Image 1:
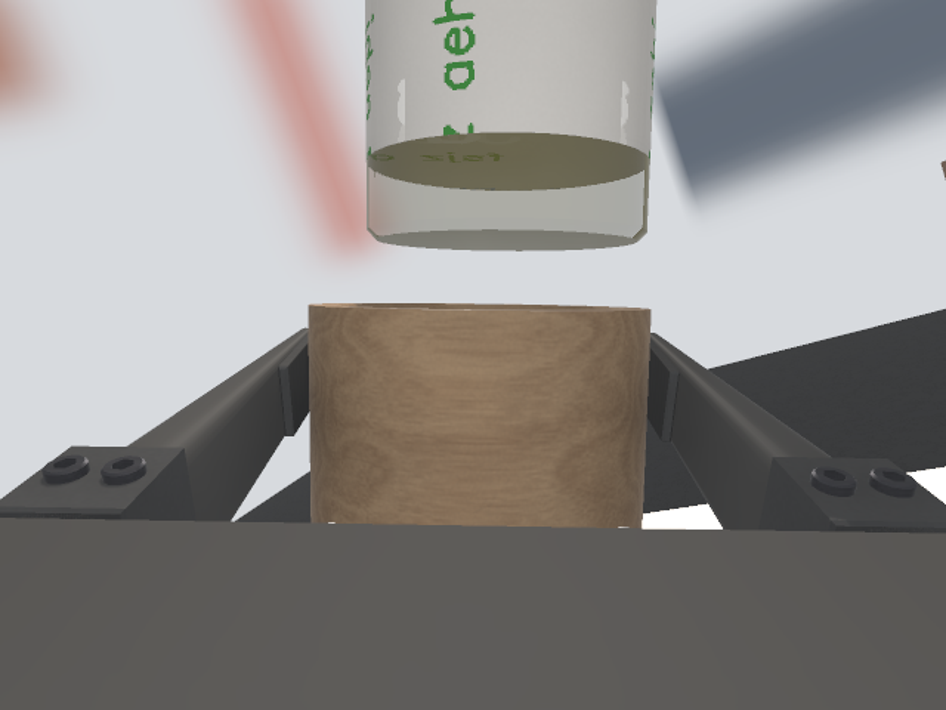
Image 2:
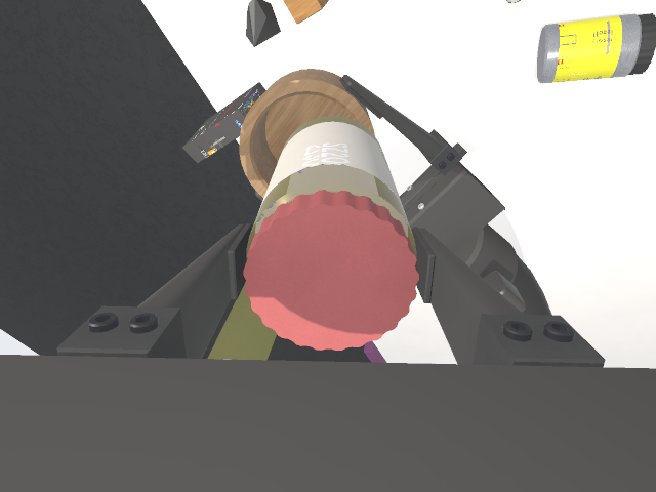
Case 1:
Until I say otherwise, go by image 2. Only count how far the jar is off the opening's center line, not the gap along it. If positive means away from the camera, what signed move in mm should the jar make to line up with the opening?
-3.8 mm

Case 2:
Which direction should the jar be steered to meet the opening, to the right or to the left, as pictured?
It should be steered to the left.

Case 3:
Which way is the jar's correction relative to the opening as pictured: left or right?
Left

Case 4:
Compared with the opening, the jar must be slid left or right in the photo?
Left
